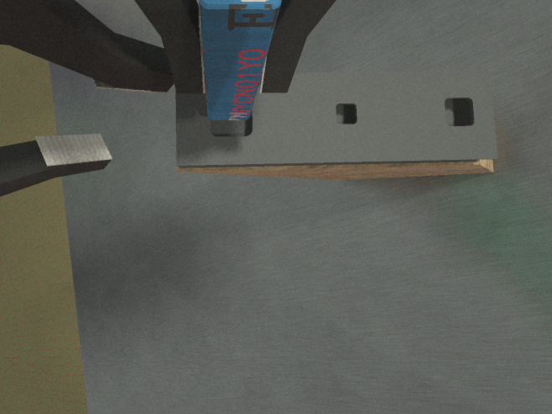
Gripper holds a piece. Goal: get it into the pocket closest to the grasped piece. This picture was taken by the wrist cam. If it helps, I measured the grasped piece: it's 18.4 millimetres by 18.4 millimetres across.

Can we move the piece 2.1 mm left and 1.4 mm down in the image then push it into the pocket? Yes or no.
No. That move goes the wrong way. Swing the piece's rear end 7° down in the image, pivoting on its leading end. Shift the piece 2.1 mm right and 1.4 mm down in the image. Then guide it straight in.
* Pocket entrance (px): (231, 115)
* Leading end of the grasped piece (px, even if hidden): (228, 100)
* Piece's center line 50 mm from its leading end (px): (234, 32)
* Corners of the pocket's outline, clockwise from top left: (209, 95), (251, 94), (252, 136), (210, 136)
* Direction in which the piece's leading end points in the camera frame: [-0.03, 0.20, 0.98]
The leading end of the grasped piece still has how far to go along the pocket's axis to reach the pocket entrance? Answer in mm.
Can't tell exactly from nearly end-on: about 13 to 31 mm. A look from the side would settle it.
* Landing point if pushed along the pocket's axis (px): (227, 113)
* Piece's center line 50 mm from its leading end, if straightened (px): (233, 51)
